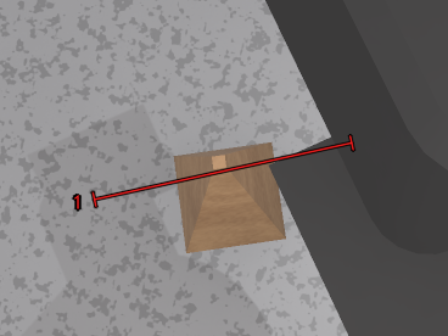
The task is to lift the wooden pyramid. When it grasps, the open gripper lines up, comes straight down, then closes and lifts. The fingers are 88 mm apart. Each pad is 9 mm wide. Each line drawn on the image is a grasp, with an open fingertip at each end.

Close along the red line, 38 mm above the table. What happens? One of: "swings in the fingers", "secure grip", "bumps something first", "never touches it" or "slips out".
secure grip
